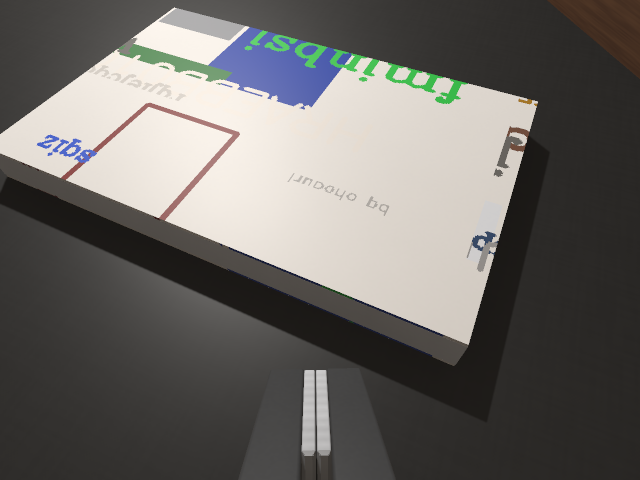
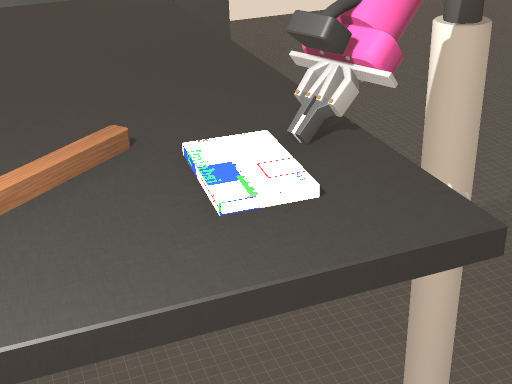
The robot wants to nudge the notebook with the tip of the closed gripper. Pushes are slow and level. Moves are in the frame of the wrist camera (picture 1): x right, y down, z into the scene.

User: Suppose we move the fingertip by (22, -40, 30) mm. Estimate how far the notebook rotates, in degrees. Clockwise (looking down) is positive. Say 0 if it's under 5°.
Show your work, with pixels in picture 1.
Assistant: The push goes from (315, 413) to (402, 213).
In picture 1, it goes mostly up.
The center of mass is at (276, 138). Projected to the push's height, it's at (275, 134).
The push's line passes right of the center of mass.
Pushing up, right of the center of mass, turns it counterclockwise.
Answer: -19
